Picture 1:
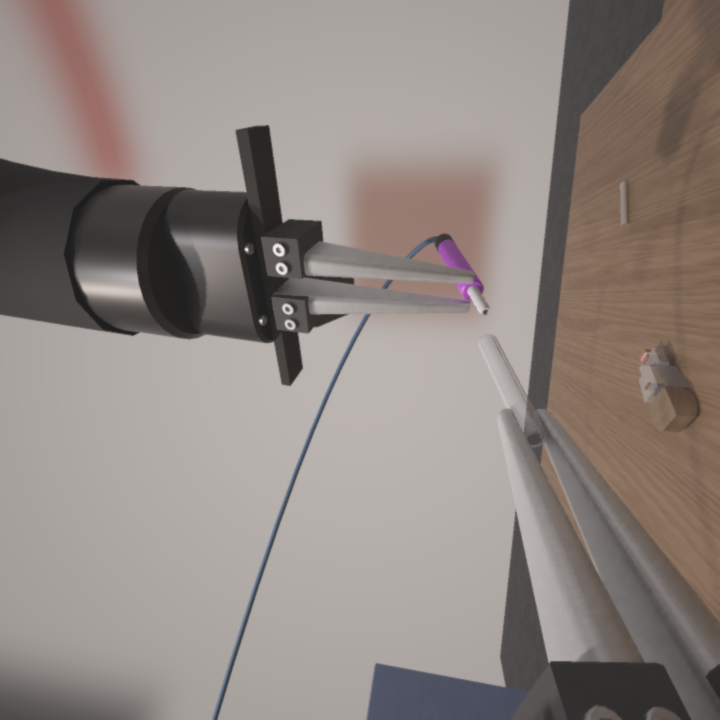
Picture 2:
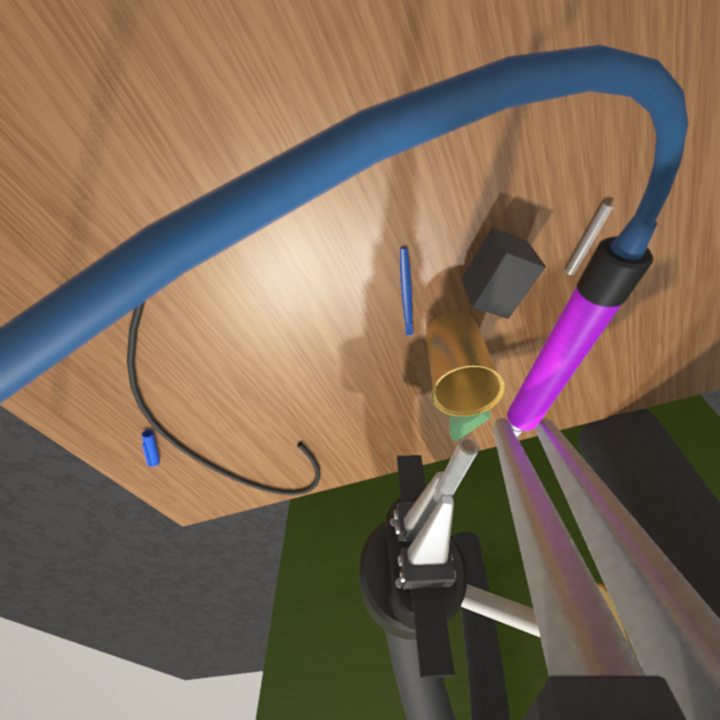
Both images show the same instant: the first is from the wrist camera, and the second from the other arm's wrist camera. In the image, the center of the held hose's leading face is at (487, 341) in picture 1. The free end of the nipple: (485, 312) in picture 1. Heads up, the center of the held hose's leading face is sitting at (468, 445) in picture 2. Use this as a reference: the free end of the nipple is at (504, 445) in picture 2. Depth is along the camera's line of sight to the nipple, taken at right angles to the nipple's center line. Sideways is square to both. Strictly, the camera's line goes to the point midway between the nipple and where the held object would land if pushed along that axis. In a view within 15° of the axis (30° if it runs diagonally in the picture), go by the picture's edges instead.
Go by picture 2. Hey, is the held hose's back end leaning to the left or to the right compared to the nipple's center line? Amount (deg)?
1.2° left
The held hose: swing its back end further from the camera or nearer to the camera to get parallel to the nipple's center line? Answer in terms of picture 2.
further
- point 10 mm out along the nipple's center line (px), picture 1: (493, 325)
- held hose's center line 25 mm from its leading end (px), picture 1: (507, 382)
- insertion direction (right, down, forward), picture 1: [-0.03, -0.57, 0.82]
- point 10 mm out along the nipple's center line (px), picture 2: (496, 458)
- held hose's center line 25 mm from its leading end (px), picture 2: (453, 474)
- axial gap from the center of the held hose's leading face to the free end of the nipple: 2.7 mm
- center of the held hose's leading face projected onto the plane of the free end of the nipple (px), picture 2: (470, 441)
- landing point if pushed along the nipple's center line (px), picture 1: (485, 338)
